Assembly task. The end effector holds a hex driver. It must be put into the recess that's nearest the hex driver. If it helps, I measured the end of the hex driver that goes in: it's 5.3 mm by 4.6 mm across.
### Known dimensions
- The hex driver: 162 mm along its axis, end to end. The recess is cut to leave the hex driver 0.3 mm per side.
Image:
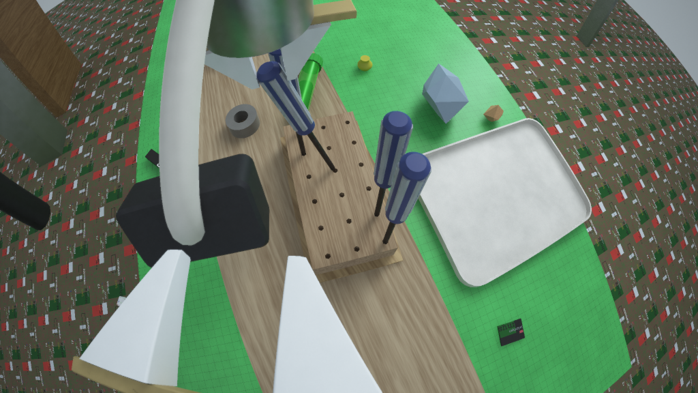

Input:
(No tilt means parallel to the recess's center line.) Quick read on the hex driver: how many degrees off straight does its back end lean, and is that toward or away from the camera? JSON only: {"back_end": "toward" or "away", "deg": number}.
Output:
{"back_end": "toward", "deg": 2}
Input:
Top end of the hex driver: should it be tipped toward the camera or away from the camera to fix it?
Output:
away
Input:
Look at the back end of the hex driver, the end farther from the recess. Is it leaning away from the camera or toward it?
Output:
Toward it
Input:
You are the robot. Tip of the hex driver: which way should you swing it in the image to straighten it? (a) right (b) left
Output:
b
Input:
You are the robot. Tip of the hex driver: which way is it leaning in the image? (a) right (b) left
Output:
a
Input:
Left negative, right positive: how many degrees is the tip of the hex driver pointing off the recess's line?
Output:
14°
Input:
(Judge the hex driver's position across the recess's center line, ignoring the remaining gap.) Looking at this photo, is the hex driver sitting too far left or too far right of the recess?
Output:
It's sitting too far left.
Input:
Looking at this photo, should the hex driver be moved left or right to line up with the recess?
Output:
It should be moved right.
